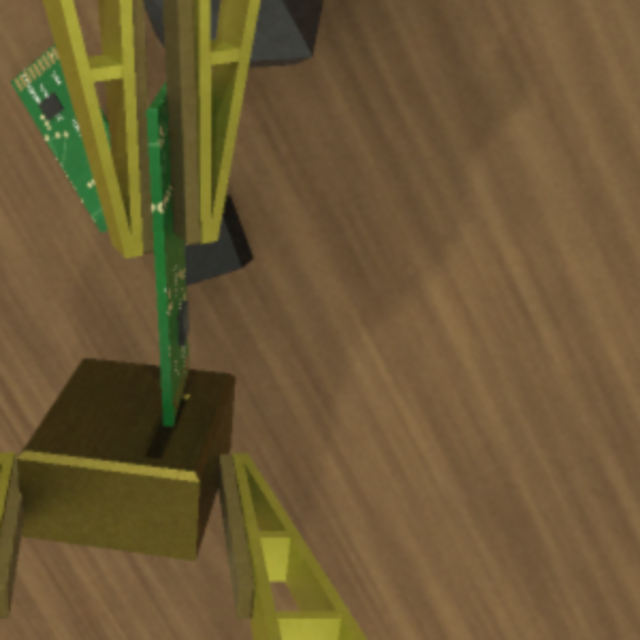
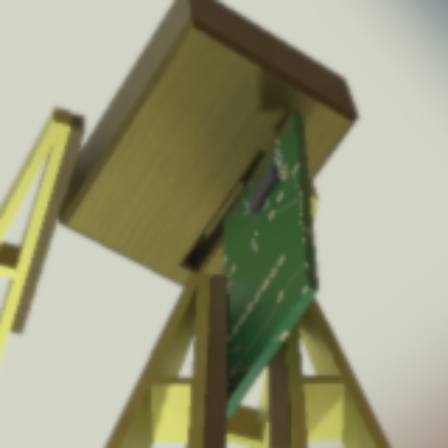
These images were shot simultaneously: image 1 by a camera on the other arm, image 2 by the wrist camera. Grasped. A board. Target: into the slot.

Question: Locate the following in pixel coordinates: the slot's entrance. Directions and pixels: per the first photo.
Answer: x=166, y=424

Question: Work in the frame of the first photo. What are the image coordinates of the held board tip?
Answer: x=177, y=396

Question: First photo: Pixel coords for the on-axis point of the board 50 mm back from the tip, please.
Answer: x=163, y=94

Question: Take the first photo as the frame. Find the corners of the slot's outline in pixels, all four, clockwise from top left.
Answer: x=171, y=394, x=186, y=396, x=160, y=457, x=144, y=455

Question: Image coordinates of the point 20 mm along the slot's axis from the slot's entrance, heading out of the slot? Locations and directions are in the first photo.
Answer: x=169, y=310

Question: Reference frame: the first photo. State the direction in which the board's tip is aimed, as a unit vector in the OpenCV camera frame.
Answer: [0.06, 0.83, 0.55]

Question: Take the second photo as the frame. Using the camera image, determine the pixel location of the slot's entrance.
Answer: x=229, y=214

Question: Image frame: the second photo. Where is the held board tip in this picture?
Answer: x=262, y=168

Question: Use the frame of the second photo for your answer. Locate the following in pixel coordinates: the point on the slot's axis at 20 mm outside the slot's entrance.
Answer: x=238, y=280

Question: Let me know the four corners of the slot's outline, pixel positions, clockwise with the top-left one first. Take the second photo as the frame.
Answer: x=261, y=153, x=276, y=162, x=198, y=271, x=183, y=264

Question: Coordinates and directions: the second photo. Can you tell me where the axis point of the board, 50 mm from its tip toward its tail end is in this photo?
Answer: x=267, y=352

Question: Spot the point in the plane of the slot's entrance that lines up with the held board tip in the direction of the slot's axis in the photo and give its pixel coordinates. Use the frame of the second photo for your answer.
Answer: x=262, y=166

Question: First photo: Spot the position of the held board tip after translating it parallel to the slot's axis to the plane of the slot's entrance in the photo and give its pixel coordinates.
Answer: x=177, y=399

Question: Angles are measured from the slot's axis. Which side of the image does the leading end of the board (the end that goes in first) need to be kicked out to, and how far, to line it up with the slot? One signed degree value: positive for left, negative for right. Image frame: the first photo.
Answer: 4°

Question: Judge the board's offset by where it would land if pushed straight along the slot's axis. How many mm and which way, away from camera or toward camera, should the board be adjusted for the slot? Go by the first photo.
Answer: 9.1 mm toward the camera.

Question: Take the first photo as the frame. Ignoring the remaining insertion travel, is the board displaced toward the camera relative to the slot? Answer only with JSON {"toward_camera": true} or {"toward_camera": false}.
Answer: {"toward_camera": false}

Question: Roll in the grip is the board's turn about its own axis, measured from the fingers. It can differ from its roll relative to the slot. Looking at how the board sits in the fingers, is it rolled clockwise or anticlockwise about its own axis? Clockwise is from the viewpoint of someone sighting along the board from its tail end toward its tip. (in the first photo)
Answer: clockwise

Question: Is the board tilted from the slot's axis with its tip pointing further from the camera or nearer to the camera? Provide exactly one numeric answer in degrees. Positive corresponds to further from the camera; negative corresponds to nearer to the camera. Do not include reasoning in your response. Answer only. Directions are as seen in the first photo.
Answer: 1

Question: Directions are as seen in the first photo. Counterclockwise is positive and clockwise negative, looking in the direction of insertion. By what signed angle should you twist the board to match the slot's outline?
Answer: -3°

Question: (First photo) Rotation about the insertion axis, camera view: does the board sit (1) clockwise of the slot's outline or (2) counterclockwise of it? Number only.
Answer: 2
